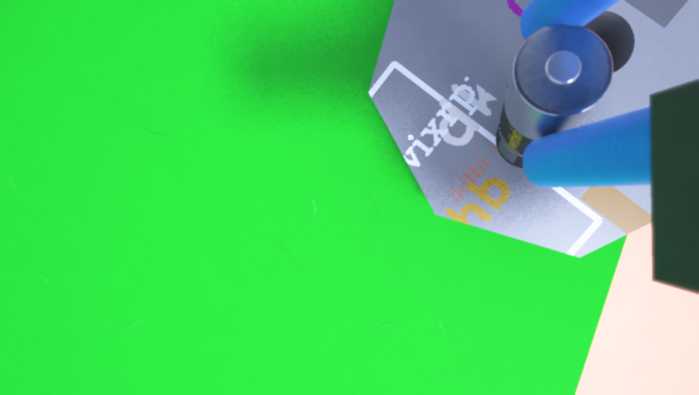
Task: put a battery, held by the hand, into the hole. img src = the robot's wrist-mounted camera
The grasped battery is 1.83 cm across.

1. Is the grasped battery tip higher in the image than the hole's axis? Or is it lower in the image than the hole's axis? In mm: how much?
28.3 mm lower
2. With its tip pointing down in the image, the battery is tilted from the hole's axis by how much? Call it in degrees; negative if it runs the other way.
7
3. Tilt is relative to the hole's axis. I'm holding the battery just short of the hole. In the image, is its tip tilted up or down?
Down
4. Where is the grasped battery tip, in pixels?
(526, 138)
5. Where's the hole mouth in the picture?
(599, 43)
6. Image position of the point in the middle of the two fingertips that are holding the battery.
(542, 94)
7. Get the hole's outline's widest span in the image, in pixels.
71
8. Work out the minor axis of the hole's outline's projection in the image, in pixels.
65
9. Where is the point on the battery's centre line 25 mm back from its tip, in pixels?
(536, 119)
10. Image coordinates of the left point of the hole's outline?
(564, 45)
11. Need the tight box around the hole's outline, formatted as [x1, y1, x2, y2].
[564, 10, 634, 76]
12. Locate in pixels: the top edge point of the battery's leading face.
(526, 109)
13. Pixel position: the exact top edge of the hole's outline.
(599, 10)
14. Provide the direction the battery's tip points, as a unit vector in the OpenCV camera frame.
[0.21, 0.10, 0.97]
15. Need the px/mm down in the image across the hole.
3.4
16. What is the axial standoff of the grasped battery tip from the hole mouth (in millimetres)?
2.6
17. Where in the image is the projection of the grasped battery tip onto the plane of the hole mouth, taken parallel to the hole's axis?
(525, 139)
